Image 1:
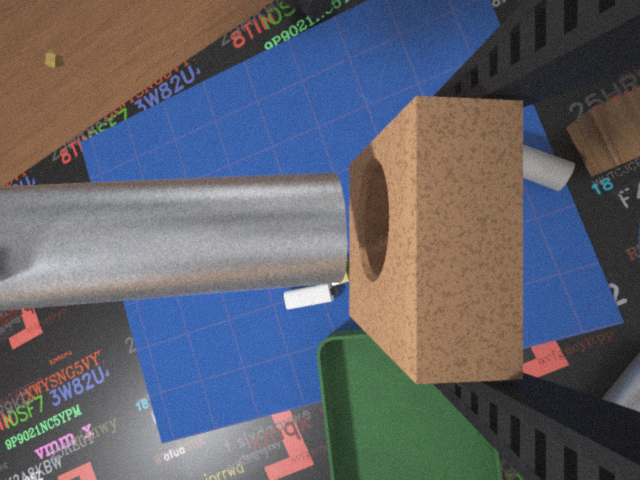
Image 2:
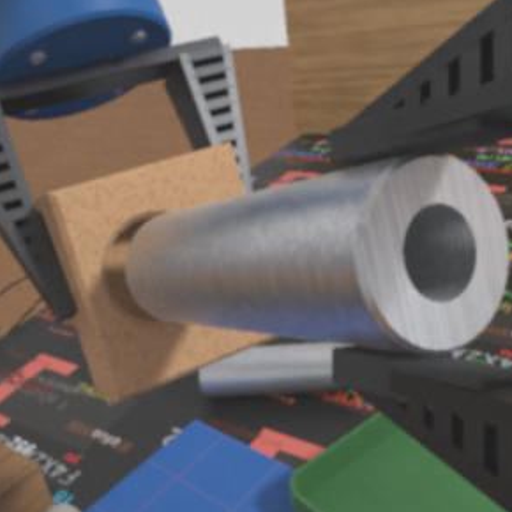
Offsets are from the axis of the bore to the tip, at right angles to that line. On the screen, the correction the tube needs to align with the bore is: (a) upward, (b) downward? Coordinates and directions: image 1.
(a) upward
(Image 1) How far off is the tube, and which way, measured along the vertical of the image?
2 mm toward the bottom
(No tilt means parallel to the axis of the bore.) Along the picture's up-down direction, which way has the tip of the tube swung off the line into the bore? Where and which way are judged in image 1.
Upward
